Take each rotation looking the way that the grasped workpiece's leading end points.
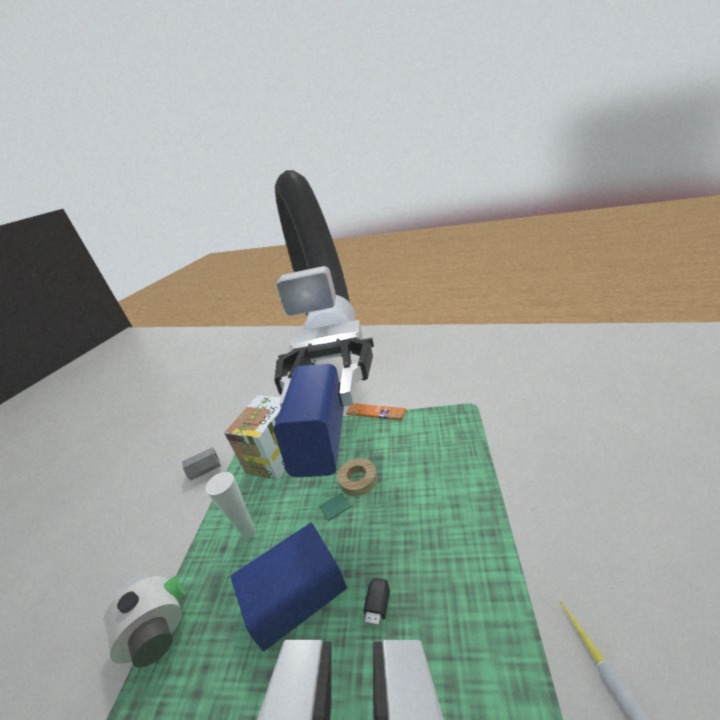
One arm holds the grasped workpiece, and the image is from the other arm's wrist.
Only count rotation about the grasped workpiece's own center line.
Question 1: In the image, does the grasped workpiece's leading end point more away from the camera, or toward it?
Toward
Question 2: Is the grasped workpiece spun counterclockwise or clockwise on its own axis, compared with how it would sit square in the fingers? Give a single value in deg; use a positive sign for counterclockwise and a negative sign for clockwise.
4.6
